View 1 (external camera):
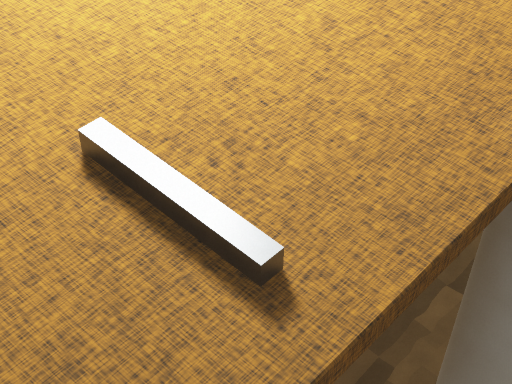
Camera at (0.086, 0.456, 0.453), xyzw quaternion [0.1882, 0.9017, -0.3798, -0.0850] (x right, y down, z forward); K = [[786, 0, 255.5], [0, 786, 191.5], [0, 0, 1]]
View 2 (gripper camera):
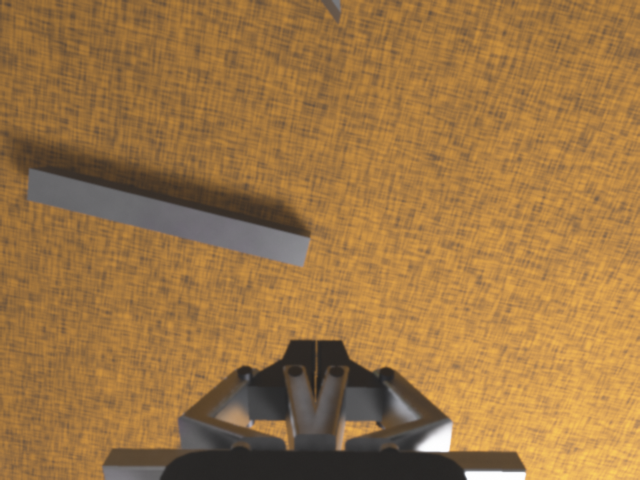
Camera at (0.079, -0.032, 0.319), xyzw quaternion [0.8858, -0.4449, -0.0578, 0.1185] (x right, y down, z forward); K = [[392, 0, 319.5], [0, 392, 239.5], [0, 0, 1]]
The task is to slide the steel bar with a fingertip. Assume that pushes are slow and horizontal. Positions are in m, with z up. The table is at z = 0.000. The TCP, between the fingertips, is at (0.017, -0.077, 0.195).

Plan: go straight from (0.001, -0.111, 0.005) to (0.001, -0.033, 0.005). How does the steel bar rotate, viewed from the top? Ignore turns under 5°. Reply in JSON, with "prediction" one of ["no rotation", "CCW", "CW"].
{"prediction": "CCW"}
